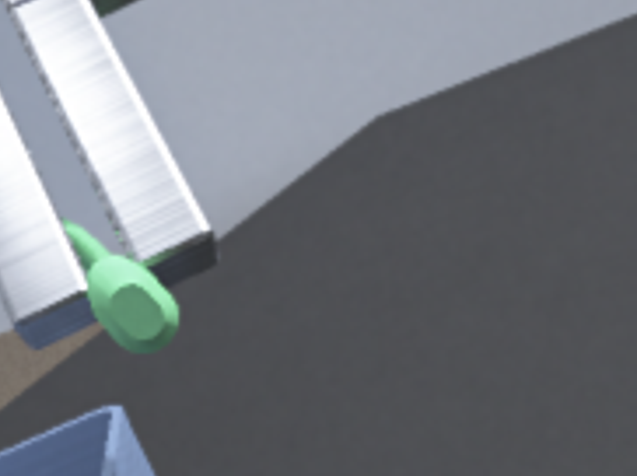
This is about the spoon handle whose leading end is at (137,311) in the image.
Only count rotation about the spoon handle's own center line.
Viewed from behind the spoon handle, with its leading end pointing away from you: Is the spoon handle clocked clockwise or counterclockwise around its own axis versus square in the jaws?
clockwise
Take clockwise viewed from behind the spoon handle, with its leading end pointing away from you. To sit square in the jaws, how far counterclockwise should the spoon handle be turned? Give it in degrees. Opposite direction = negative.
+17
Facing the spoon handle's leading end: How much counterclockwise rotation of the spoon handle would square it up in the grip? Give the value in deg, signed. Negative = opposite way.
-17
